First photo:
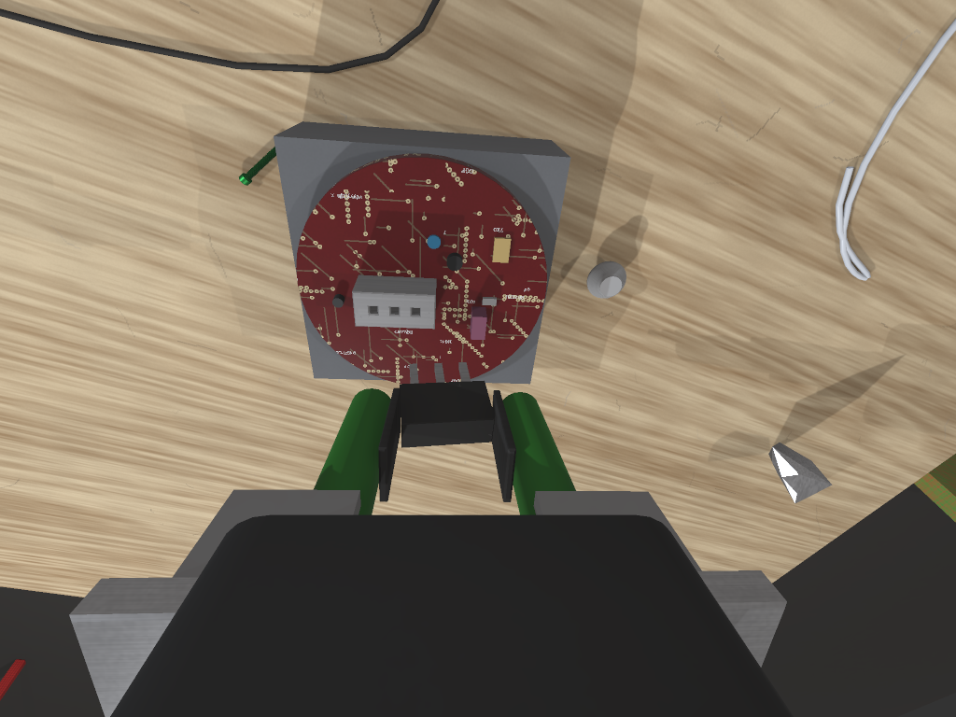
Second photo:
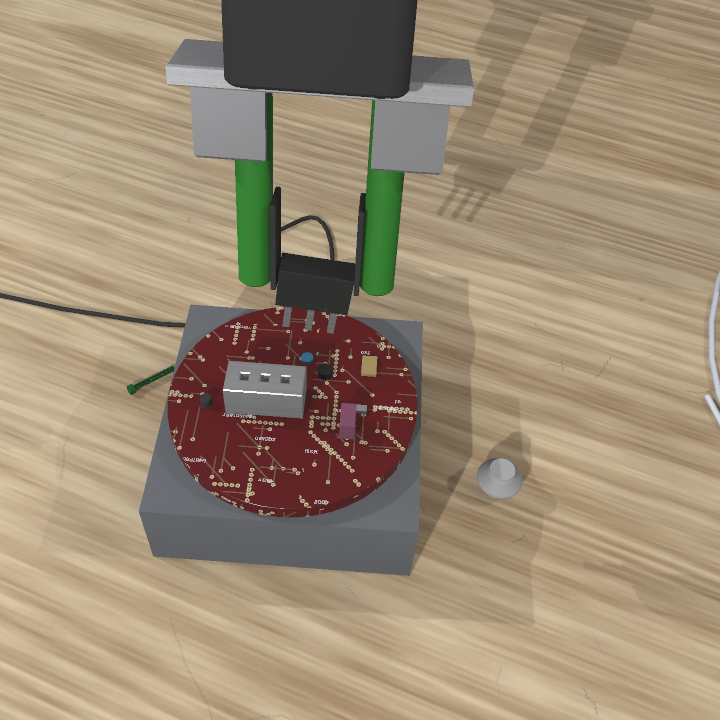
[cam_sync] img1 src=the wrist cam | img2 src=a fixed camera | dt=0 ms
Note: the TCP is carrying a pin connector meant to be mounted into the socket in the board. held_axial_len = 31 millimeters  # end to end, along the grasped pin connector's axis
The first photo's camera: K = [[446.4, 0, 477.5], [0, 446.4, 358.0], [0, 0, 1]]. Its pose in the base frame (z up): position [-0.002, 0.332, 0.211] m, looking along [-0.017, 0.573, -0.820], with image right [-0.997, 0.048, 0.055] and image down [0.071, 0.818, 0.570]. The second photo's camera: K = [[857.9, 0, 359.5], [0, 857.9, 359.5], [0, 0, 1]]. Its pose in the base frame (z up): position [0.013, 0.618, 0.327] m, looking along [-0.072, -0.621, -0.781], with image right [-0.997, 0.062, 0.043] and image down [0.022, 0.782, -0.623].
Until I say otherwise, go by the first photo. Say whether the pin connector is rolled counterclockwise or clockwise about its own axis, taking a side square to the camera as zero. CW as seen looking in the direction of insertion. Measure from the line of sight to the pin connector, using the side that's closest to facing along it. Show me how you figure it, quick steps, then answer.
Across its leading end, its midline runs from (409, 367) to (466, 365)
Square to the camera, that would run from (409, 370) to (466, 361)
So it's rolled about 8° clockwise
So: Clockwise

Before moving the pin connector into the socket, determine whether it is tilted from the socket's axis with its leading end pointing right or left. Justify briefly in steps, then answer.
Leading end at (438, 366)
30 mm back along its center line: (447, 430)
If it were straight, that would be at (436, 430)
The difference has a component of 11.7 px right
At about 3.68 px/mm, that's 11.7 / 3.68 = 3.2 mm
Its tail end leans asin(3.2 / 30) = 6° that way, so its leading end points left
So: Left

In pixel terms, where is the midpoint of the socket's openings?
(394, 311)

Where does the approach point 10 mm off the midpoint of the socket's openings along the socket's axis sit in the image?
(391, 324)

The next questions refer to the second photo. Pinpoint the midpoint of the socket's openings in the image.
(265, 377)

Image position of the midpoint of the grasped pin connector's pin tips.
(308, 327)

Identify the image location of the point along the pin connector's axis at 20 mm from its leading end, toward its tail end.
(314, 289)

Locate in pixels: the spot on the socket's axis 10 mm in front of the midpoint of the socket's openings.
(263, 361)

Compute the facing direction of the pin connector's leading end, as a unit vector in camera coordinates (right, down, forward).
[-0.15, 0.61, 0.78]

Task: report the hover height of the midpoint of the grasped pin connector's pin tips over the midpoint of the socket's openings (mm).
33.3

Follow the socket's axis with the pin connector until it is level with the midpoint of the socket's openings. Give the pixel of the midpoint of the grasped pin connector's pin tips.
(308, 383)

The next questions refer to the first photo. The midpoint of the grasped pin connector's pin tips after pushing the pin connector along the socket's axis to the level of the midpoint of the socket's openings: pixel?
(439, 315)
